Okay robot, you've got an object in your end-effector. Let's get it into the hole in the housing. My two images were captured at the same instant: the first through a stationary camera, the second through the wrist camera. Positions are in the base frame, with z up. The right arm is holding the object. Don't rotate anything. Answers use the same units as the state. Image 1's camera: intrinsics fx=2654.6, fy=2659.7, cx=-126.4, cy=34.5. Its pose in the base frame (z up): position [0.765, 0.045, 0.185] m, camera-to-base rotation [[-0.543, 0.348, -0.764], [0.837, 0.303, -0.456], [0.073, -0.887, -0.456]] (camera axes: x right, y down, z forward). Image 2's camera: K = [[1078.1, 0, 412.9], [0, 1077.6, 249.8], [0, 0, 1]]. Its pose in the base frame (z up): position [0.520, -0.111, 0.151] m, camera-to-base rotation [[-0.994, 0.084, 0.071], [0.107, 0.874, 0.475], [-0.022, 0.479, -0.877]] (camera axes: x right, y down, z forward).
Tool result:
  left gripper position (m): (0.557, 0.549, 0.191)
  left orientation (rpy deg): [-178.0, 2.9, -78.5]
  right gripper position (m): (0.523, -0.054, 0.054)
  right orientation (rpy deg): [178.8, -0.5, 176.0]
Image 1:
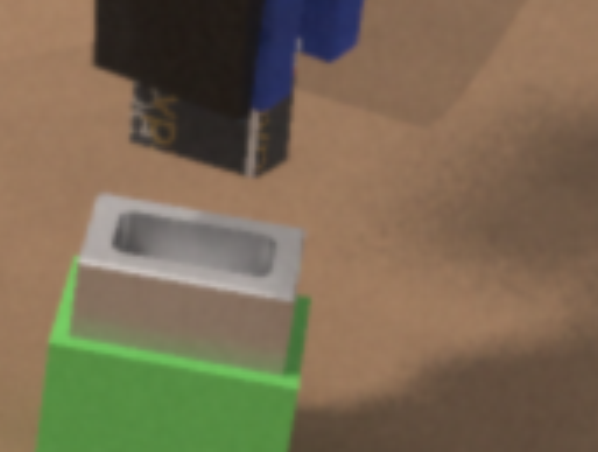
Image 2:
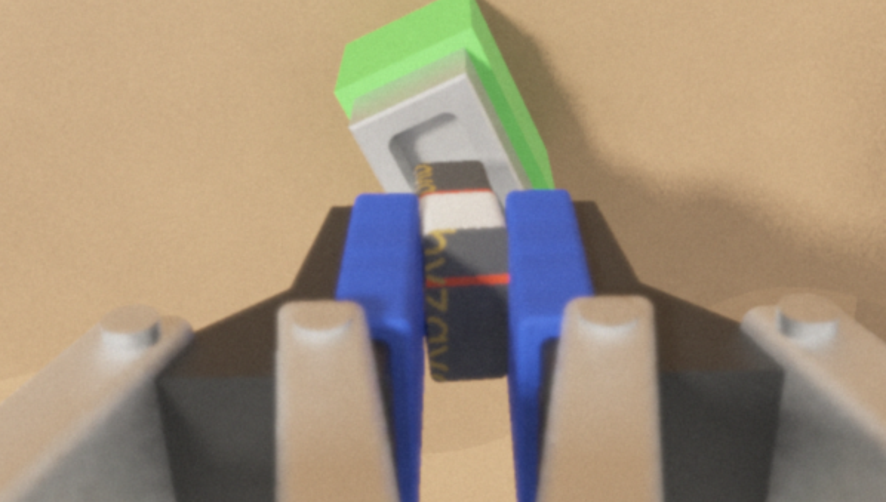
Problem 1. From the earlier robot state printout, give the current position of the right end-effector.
(0.523, -0.054, 0.054)
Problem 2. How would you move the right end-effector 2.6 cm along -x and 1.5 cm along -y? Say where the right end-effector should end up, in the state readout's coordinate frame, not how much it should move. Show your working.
Now at (0.523, -0.054, 0.054)
Move by (-0.026, -0.015, 0.000)
x: 0.523 - 0.026 = 0.497
y: -0.054 - 0.015 = -0.069
z: 0.054 + 0.000 = 0.054
So: (0.497, -0.069, 0.054)
